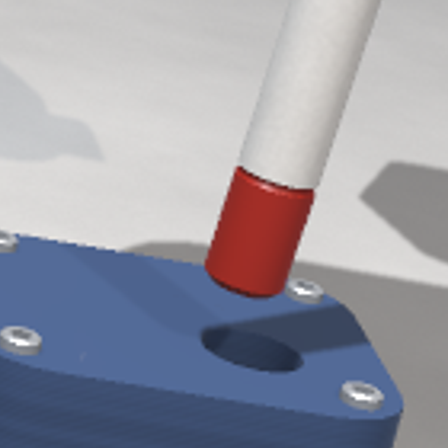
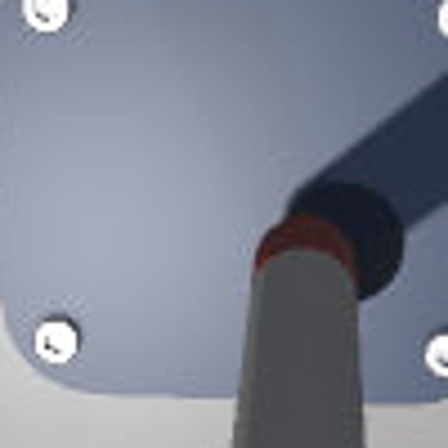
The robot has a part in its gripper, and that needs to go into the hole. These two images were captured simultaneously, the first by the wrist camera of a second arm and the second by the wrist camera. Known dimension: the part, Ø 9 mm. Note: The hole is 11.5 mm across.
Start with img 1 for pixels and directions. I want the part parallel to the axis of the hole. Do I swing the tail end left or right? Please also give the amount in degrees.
4 deg left

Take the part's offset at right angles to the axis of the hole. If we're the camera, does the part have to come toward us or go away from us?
away from us

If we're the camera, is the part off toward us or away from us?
toward us
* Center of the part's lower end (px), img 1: (241, 285)
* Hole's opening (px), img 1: (252, 350)
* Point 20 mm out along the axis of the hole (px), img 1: (294, 179)
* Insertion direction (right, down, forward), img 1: [-0.19, 0.94, 0.28]
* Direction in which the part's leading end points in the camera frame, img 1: [-0.27, 0.93, 0.27]
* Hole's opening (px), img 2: (342, 243)
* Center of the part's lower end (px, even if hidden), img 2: (304, 262)
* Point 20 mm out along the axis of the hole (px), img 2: (326, 297)
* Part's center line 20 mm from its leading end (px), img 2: (302, 322)
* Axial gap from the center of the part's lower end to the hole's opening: 7.3 mm
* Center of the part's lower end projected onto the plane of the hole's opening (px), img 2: (310, 244)
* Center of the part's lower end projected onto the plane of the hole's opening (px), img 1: (226, 346)
